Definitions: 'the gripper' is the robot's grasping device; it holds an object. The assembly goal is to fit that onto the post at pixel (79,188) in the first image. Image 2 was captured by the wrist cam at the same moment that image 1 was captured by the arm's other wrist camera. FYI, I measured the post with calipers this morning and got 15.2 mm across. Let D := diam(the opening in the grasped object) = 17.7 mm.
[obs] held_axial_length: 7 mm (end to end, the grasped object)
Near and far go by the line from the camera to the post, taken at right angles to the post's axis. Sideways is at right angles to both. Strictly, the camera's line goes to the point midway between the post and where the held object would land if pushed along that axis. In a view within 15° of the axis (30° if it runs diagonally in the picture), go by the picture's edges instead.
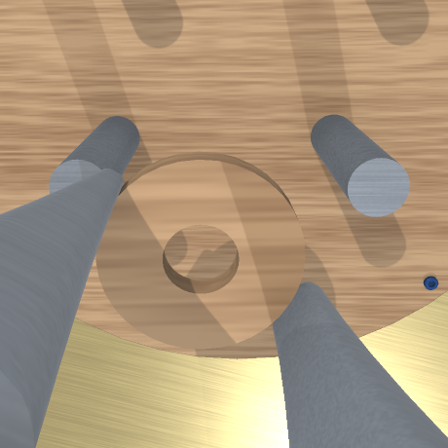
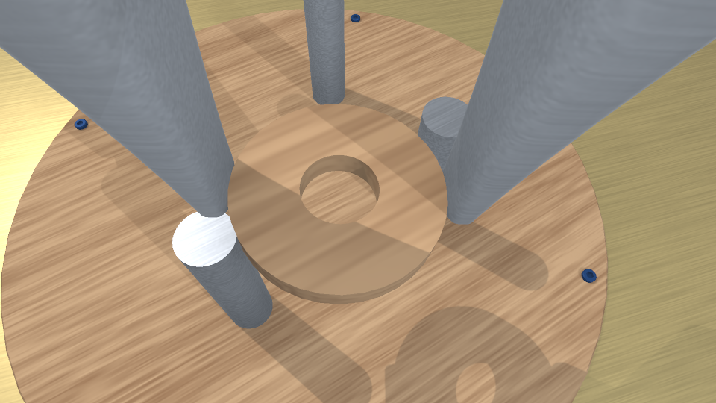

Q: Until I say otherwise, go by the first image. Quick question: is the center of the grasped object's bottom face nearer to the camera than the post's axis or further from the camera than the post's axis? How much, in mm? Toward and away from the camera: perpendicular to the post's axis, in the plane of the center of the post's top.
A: Further, 0.4 mm

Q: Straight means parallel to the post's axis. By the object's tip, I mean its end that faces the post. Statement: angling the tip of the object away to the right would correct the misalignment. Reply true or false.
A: true

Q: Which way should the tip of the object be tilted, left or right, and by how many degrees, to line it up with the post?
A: Right, 2 degrees

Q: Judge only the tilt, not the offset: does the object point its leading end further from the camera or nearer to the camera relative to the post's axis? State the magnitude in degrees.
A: Nearer, 1°
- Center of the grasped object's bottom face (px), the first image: (200, 247)
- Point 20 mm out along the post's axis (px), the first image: (58, 216)
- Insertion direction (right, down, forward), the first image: [0.03, -0.29, 0.96]
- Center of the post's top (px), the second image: (204, 237)
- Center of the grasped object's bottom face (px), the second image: (339, 202)
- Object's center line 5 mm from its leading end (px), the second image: (339, 191)
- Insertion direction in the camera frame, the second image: [-0.03, 0.50, 0.87]
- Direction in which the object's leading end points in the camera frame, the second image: [-0.07, 0.49, 0.87]
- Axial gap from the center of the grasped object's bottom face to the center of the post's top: 8.0 mm
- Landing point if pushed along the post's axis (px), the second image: (339, 218)
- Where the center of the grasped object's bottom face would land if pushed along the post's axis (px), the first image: (201, 234)

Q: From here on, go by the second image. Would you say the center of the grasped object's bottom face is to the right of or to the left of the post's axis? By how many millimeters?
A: Right, 32.1 mm
